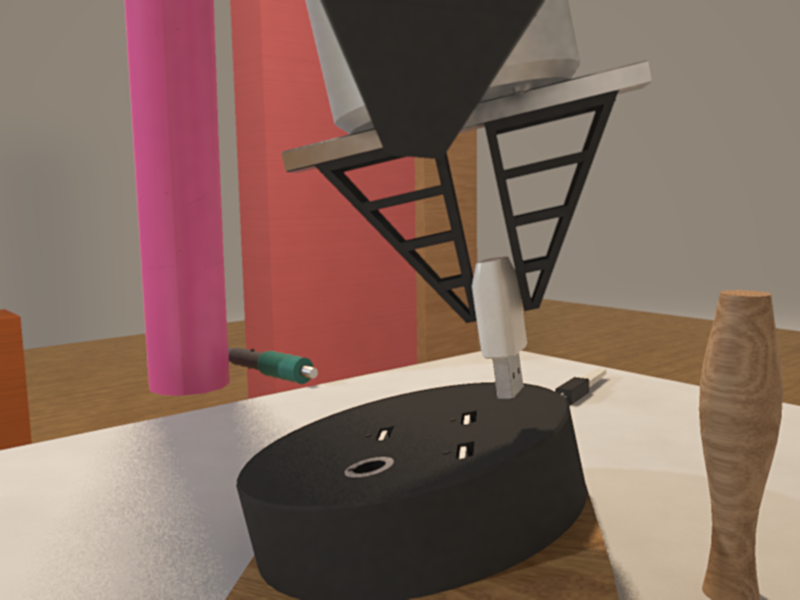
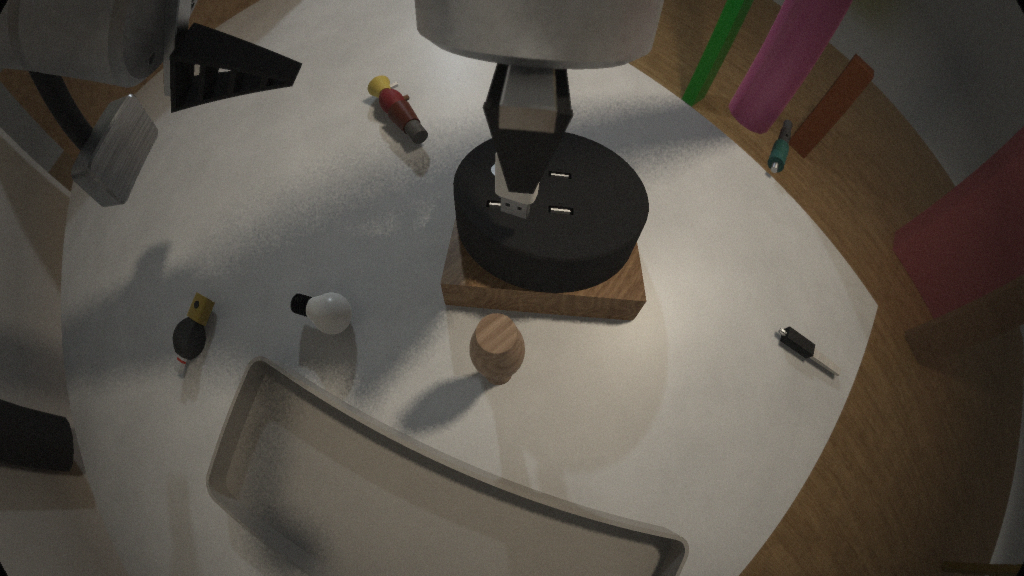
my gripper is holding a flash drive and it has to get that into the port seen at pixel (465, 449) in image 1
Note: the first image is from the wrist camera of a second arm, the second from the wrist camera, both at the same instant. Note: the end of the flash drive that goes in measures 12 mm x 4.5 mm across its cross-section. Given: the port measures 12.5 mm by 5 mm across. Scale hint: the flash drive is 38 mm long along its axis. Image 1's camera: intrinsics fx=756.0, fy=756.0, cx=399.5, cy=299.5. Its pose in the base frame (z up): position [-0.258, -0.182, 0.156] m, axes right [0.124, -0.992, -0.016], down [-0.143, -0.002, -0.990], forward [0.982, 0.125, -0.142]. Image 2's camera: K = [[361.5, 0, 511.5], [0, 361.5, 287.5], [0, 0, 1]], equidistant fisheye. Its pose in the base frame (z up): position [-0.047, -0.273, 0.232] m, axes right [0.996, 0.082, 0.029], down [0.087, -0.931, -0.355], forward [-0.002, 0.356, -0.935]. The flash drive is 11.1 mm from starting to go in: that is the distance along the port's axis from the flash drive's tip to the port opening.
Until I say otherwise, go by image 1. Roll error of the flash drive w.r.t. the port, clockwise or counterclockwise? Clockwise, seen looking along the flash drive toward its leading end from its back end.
clockwise

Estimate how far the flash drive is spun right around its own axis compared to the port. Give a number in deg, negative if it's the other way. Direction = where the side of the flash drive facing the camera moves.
-17

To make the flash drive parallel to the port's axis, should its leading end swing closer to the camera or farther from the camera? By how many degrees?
0°

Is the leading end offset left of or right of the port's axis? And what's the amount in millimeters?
16 mm right

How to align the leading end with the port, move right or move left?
left

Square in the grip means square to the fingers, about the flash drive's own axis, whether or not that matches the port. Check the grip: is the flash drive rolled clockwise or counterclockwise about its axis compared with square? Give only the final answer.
clockwise

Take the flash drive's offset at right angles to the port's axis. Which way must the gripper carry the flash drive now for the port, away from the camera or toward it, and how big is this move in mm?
Toward the camera, 7 mm.

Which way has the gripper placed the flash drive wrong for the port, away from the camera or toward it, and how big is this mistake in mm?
Away from the camera, 7 mm.

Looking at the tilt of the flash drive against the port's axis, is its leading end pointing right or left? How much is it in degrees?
4° left

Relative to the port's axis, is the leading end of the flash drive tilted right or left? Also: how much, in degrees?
4° left

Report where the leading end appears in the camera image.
(511, 393)

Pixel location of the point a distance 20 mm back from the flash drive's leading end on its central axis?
(501, 323)

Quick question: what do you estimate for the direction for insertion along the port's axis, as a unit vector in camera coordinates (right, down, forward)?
[0.22, 0.97, 0.11]

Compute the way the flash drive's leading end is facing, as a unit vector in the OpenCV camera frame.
[0.15, 0.98, 0.12]

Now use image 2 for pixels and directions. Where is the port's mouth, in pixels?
(499, 204)

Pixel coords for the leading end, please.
(514, 211)

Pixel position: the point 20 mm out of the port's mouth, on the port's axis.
(500, 172)

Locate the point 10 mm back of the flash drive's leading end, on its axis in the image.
(516, 196)

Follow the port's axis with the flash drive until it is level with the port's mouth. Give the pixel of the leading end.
(513, 228)

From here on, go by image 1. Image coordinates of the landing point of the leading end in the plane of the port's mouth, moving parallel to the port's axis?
(519, 430)

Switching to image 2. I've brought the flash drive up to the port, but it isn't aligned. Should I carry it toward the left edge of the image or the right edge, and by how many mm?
The left edge, 7 mm
